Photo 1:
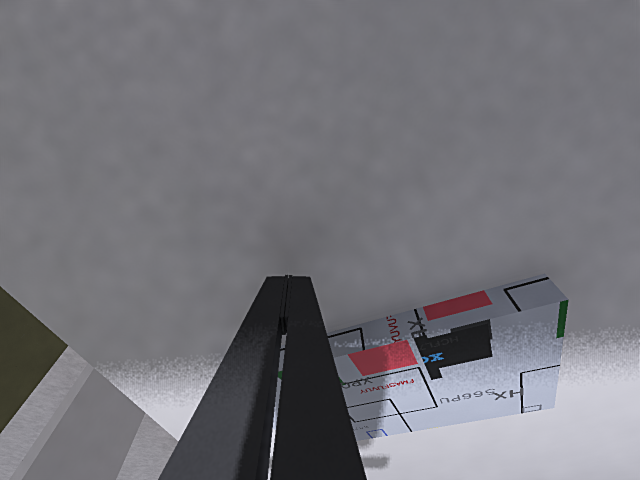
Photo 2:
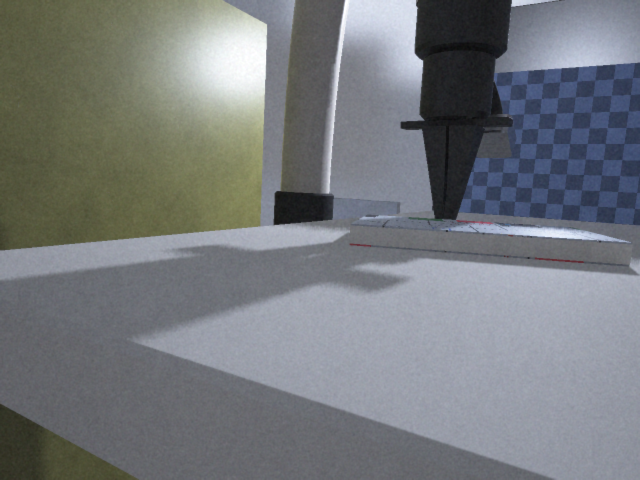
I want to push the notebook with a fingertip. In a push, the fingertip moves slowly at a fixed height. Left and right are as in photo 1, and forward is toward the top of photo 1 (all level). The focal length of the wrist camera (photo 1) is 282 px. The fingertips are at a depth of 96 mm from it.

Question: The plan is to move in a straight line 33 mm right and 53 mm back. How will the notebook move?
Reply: It slides along with almost no turn.

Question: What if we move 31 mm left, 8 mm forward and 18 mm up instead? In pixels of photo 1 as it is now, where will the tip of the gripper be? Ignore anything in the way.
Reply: [169, 312]

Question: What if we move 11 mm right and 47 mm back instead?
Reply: [321, 357]

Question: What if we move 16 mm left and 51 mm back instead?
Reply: [260, 362]

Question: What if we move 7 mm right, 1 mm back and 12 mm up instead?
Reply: [308, 315]

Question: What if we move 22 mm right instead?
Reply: [353, 283]
